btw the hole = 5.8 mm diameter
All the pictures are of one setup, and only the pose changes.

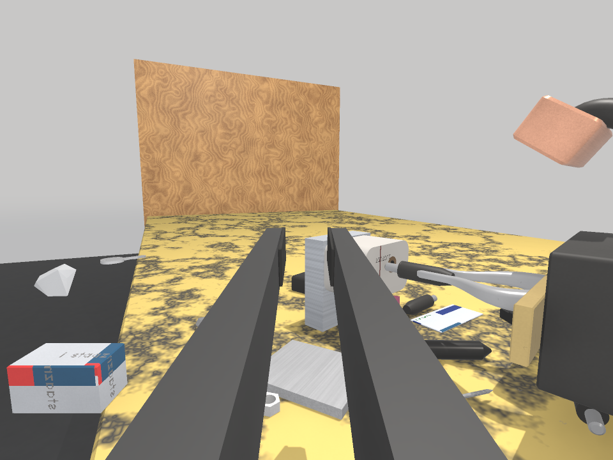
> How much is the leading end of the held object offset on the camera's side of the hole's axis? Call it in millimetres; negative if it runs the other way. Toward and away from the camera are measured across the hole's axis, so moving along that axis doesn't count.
9.2

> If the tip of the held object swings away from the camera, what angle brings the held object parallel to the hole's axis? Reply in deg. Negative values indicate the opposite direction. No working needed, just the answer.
1

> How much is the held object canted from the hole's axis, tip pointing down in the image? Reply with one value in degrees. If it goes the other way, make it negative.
0
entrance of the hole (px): (392, 264)
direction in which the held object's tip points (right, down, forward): [-0.72, -0.09, 0.69]
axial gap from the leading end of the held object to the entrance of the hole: 1.3 mm

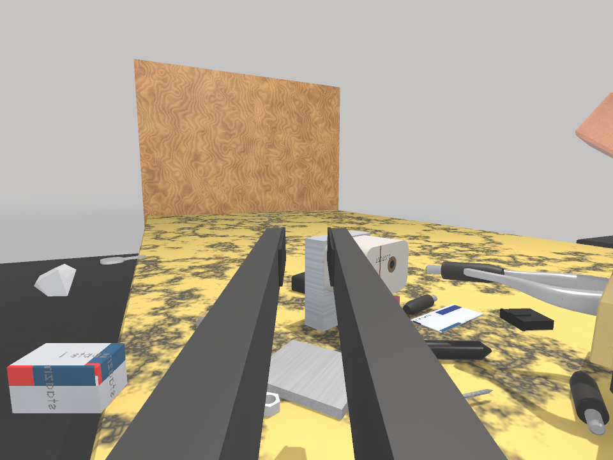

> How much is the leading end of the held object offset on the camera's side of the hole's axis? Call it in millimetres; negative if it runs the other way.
-3.3

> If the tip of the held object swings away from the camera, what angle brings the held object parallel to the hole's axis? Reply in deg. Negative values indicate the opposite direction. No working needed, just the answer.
0

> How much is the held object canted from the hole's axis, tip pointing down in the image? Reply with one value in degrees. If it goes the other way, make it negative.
6
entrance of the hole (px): (392, 264)
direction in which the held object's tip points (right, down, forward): [-0.73, 0.01, 0.68]
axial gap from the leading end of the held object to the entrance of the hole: 23.0 mm

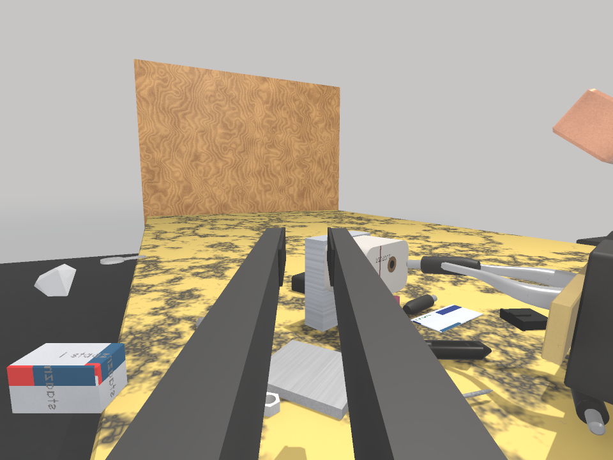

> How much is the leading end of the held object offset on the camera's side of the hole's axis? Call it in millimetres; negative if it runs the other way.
1.3

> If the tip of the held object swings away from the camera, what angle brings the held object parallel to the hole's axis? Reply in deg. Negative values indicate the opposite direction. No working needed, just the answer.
1

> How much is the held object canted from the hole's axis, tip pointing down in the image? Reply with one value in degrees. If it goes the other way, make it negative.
7
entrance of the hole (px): (392, 264)
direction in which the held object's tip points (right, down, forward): [-0.74, 0.03, 0.68]
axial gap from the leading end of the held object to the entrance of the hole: 11.8 mm

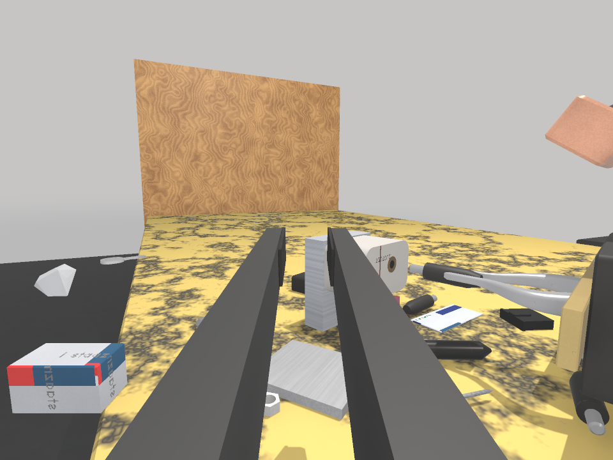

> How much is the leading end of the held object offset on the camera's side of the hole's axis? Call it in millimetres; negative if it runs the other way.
0.0

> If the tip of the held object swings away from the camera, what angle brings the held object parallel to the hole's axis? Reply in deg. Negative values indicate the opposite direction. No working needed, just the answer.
0

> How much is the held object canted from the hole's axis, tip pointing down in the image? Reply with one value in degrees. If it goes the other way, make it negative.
0
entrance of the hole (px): (392, 264)
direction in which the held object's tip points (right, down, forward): [-0.71, -0.10, 0.70]
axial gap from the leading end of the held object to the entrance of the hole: 13.5 mm
